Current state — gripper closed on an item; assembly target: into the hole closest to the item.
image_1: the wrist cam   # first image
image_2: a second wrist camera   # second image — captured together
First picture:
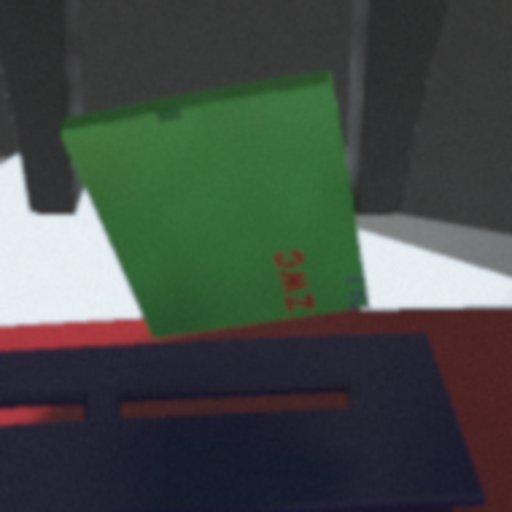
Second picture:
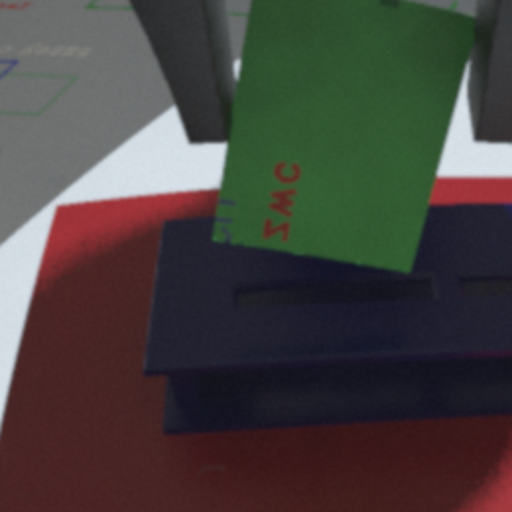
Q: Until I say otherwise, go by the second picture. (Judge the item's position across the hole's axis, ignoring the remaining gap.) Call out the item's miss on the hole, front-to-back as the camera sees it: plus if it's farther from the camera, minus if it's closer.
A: -3 mm
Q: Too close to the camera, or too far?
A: Too close.
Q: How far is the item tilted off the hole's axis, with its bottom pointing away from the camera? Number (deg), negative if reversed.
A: -17
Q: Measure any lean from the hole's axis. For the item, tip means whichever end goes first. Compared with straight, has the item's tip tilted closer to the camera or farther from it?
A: Closer to the camera.
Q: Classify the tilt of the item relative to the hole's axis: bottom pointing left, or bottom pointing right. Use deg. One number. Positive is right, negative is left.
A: -13
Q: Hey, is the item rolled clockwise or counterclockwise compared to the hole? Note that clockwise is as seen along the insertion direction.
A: Clockwise
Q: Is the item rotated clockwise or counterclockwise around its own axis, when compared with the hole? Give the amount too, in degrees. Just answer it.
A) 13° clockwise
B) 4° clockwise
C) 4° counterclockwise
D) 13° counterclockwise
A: B
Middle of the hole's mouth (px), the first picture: (235, 397)
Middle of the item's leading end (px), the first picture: (259, 316)
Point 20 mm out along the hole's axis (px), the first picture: (238, 244)
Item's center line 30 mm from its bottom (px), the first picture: (198, 115)
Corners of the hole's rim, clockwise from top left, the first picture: (120, 392), (346, 382), (352, 403), (120, 414)
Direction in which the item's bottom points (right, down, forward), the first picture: [0.21, 0.47, 0.86]
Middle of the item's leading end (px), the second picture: (312, 252)
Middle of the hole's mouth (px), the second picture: (334, 289)
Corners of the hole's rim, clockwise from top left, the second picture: (237, 285), (430, 274), (434, 294), (236, 305)
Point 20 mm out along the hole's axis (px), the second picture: (331, 165)
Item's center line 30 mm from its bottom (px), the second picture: (365, 8)
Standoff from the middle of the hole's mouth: 9 mm
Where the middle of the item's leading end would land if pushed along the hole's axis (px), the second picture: (315, 304)
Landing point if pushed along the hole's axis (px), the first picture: (257, 381)
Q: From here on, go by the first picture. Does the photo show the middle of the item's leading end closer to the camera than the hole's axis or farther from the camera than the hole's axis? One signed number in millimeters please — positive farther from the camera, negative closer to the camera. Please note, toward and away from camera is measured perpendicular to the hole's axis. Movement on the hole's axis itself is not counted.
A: 3
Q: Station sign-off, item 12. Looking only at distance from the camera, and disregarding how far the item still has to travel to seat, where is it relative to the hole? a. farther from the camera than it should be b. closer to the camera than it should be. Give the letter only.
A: a
